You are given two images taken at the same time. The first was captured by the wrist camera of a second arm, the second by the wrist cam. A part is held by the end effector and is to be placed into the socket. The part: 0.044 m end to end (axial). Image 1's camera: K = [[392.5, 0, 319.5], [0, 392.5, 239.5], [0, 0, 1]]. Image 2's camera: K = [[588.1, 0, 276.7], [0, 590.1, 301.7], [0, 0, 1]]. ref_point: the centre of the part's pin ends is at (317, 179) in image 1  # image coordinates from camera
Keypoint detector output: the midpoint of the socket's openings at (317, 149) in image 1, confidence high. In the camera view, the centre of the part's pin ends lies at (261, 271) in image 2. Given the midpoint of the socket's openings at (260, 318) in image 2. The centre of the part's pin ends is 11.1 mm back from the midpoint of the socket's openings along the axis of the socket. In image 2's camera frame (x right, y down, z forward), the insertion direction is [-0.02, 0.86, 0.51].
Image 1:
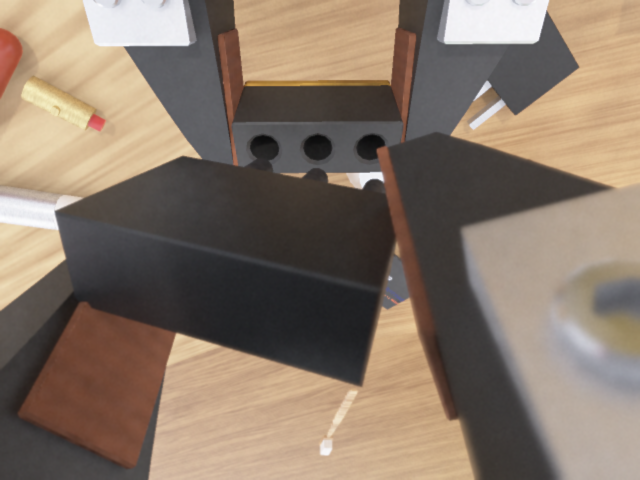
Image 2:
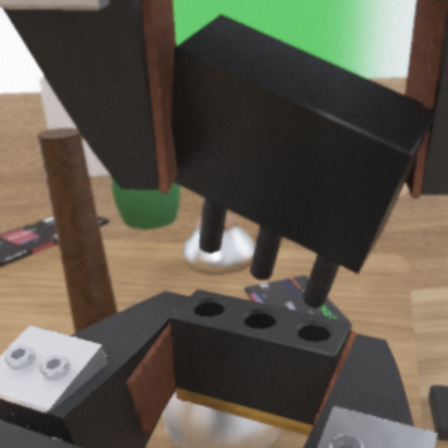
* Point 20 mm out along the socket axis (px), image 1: (318, 206)
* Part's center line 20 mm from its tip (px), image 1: (282, 216)
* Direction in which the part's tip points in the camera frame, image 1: [0.28, -0.43, 0.86]
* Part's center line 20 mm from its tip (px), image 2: (279, 198)
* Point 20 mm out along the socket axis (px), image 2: (260, 230)
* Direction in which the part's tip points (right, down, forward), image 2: [-0.18, 0.60, 0.78]
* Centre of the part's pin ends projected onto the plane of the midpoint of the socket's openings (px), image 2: (261, 318)
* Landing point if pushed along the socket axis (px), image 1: (317, 150)
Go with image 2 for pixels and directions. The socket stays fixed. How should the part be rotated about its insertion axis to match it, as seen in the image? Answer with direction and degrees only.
counterclockwise 3 degrees
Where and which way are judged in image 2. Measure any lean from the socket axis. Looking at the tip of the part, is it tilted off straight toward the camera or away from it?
Away
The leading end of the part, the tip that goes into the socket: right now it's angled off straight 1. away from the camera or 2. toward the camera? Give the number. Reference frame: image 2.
1
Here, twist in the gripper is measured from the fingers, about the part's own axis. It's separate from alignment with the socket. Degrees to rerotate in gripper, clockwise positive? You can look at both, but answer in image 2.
-25°
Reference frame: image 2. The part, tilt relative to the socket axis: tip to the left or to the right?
Left
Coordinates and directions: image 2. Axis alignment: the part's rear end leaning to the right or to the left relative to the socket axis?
Right
